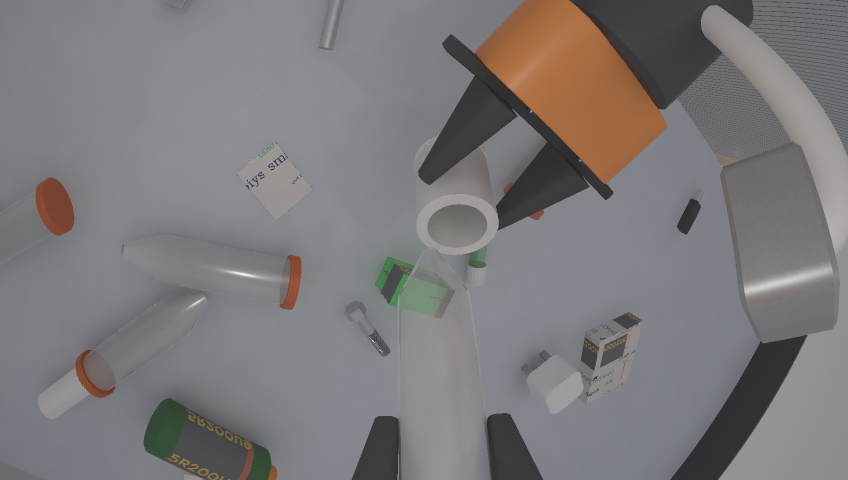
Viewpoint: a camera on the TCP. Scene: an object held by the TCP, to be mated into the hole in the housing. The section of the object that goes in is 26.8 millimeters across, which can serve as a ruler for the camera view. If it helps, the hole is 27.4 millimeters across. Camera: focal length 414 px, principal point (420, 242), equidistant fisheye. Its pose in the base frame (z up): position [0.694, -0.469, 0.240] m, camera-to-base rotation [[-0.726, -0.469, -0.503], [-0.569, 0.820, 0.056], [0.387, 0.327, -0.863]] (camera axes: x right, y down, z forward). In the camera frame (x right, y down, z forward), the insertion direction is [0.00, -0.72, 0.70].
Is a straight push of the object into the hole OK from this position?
No. Tilt the object's back end 2° left, pivoting on its tip. Shift the object 12.1 mm right and 6.3 mm farther from the camera. Then guide it straight in.

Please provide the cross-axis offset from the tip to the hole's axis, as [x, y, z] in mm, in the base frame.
[-12.8, -3.9, 2.8]

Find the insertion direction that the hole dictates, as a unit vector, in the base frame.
[-0.01, -0.55, -0.84]

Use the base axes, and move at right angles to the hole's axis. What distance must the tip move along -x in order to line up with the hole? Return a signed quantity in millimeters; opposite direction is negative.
12.8

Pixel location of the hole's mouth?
(457, 227)

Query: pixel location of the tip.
(430, 253)

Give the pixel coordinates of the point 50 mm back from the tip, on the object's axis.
(438, 361)

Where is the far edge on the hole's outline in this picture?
(457, 247)

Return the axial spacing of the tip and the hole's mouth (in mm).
21.0 mm

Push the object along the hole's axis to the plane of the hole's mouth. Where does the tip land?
(429, 218)

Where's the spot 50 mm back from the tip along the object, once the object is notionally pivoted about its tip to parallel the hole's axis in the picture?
(432, 363)
